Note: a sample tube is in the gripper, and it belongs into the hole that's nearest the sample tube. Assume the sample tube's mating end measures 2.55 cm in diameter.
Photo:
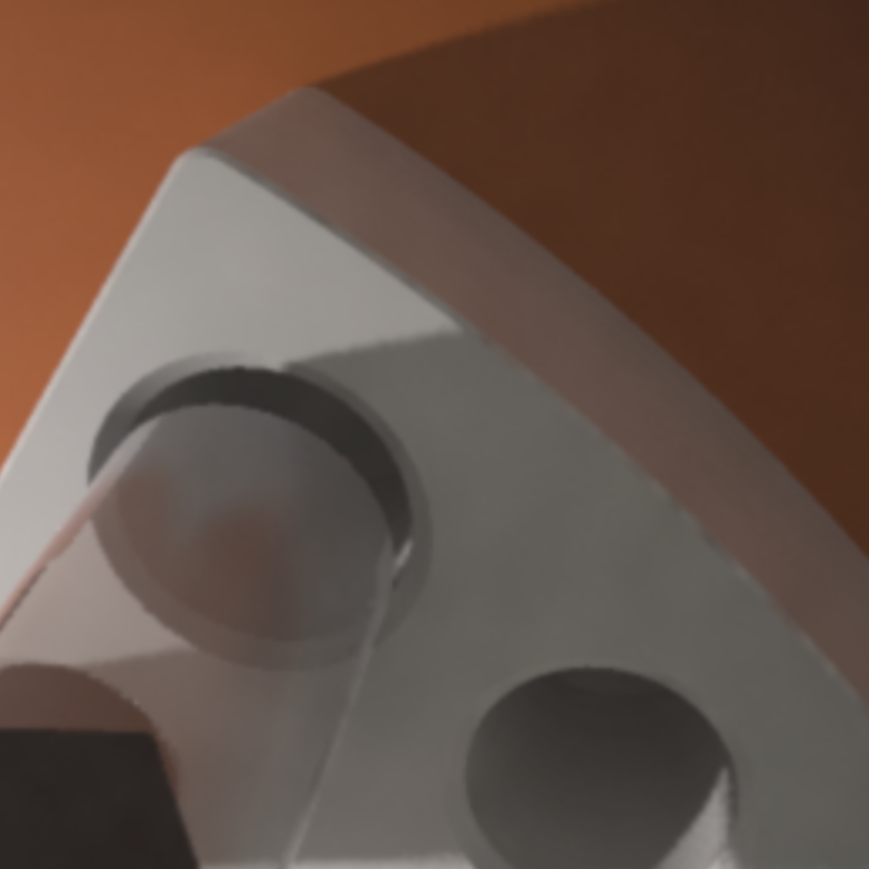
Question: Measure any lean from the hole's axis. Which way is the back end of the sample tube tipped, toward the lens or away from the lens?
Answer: Away from the lens
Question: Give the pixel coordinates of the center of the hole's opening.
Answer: (255, 519)
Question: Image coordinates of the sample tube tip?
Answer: (245, 537)
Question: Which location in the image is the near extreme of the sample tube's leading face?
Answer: (302, 436)
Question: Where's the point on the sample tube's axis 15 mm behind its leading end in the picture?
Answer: (192, 638)
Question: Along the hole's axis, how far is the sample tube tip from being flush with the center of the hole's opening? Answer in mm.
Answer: 3 mm
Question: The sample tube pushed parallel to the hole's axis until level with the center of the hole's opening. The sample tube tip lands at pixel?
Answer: (254, 521)
